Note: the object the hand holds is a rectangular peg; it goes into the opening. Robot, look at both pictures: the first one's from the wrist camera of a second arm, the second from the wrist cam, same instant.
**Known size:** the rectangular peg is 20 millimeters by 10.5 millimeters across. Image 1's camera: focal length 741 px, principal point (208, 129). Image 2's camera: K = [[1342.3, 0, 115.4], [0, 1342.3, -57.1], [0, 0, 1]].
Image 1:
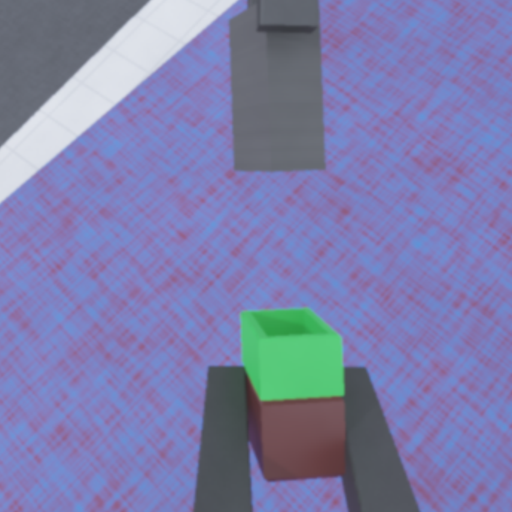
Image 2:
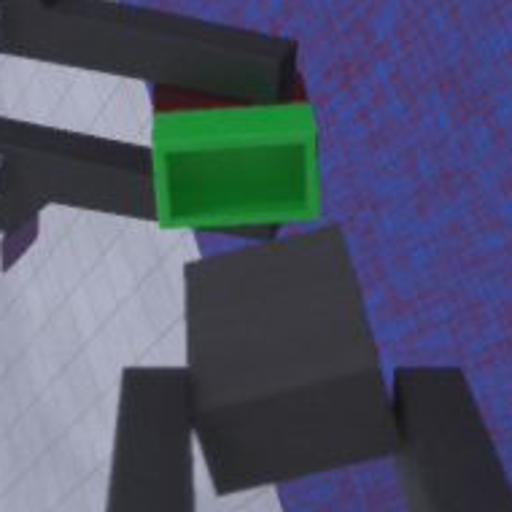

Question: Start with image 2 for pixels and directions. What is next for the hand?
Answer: Turn the rectangular peg 12° clockwise, as seen from its back end. Move the rectangular peg 3 mm left. Then slide it straight in.
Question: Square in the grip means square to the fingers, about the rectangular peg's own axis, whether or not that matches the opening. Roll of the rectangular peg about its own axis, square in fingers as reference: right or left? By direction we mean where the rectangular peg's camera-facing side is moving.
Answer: left
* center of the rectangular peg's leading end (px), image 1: (277, 170)
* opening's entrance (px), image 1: (286, 321)
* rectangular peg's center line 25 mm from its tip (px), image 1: (272, 39)
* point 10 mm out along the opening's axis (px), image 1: (284, 267)
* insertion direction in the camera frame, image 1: [0.03, 1.00, -0.03]
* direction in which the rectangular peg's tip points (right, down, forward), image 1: [0.03, 1.00, -0.03]
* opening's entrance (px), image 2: (237, 181)
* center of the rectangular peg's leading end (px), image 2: (272, 278)
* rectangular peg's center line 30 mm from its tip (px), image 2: (295, 430)
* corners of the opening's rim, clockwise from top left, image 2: (164, 152), (305, 142), (309, 210), (170, 219)
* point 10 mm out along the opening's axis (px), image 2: (241, 214)
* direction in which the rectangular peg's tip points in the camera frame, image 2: [0.03, -0.28, 0.96]
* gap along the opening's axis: 28 mm
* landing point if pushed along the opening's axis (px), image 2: (257, 178)
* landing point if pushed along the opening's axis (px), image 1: (282, 318)
